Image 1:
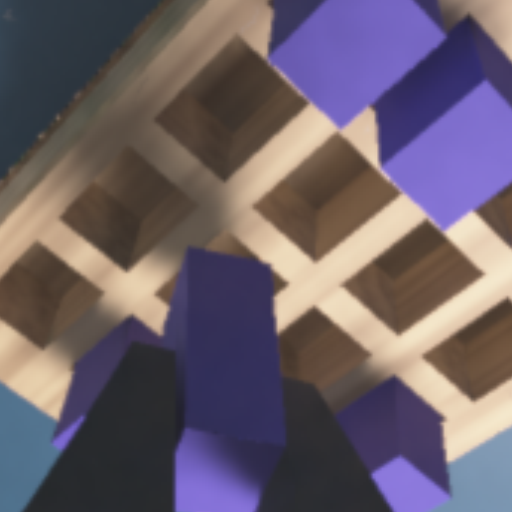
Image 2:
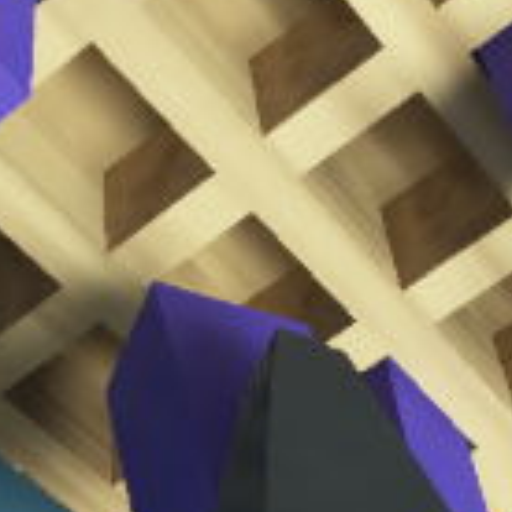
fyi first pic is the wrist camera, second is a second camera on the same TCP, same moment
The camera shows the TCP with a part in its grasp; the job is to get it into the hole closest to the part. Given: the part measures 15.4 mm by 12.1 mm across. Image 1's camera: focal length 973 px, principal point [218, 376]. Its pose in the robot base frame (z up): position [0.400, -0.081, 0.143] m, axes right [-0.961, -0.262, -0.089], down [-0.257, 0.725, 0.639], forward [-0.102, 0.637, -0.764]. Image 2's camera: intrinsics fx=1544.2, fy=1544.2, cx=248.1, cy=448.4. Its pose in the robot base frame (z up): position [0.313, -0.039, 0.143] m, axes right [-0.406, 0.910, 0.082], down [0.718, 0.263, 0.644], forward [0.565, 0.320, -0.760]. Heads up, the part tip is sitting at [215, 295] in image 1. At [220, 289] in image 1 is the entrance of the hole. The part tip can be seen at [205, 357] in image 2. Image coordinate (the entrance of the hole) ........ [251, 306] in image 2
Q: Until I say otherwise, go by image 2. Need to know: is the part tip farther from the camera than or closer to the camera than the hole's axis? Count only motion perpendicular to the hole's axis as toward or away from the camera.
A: Closer
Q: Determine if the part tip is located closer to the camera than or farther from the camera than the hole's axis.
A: Closer
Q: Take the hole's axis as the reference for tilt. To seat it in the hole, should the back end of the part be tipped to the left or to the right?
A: left
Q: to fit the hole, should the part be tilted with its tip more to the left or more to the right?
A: right
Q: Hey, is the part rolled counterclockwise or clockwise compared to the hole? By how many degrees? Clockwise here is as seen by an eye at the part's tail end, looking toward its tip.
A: Counterclockwise, 27°
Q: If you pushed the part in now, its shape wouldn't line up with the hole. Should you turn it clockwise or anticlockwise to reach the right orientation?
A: Turn it clockwise.
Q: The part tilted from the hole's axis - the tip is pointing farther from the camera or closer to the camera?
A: Farther
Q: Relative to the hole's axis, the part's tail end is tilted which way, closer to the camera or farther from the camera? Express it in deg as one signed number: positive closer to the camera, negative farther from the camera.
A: 4
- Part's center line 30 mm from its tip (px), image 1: [218, 456]
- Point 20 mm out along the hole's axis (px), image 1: [208, 371]
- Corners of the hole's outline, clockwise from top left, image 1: [152, 293], [226, 228], [290, 284], [216, 344]
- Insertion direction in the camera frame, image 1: [0.09, -0.64, 0.76]
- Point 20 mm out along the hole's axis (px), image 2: [270, 438]
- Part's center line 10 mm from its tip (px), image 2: [225, 417]
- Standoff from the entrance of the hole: 9 mm
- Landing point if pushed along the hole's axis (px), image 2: [200, 302]
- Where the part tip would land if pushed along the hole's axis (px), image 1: [220, 261]
